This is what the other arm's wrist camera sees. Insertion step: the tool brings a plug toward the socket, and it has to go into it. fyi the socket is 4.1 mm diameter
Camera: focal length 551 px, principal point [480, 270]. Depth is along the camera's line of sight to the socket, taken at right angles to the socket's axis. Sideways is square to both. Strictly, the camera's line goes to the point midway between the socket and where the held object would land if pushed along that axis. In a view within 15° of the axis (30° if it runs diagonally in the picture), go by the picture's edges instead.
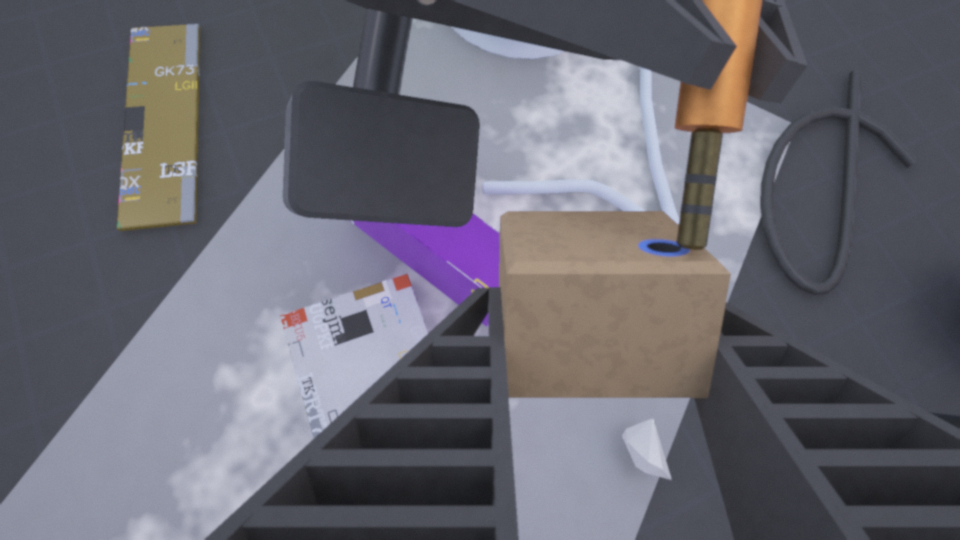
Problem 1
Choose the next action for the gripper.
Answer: Swing the plug's tail end 15° to the near side, pivoting on its leading end. Move the plug 3 mm left and 2 mm to the far side. Then guide it straight in.

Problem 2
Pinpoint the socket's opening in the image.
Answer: [663, 247]

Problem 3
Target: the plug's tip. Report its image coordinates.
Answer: [690, 248]

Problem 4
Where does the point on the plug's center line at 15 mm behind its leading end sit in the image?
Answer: [708, 120]

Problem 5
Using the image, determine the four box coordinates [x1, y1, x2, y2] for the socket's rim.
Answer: [646, 242, 681, 253]

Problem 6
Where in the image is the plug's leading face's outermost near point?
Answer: [690, 249]

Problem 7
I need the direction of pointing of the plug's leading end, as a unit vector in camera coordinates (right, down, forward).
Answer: [-0.09, 0.99, 0.14]

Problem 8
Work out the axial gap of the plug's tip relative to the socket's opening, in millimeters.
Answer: 1 mm

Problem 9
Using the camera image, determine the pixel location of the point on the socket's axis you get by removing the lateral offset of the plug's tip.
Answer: [664, 241]

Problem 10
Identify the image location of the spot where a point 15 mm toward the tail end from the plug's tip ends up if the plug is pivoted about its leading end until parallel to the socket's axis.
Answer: [710, 119]

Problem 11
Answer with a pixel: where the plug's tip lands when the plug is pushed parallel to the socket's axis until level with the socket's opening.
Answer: [689, 255]
